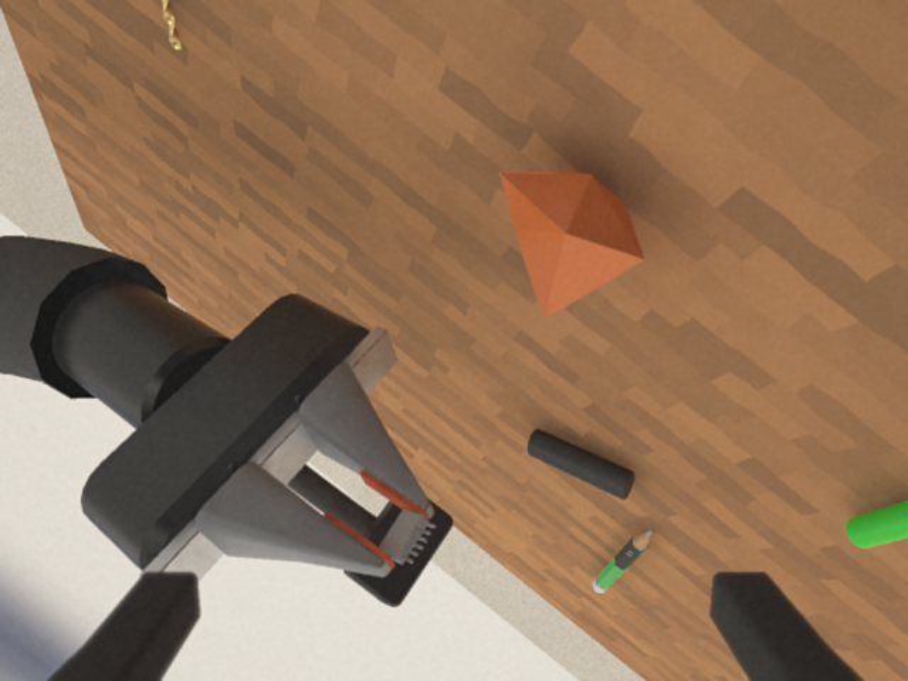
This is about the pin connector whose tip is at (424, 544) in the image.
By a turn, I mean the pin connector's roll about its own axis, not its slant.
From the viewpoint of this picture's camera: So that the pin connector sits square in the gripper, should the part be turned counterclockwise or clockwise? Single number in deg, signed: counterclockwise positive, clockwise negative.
-6
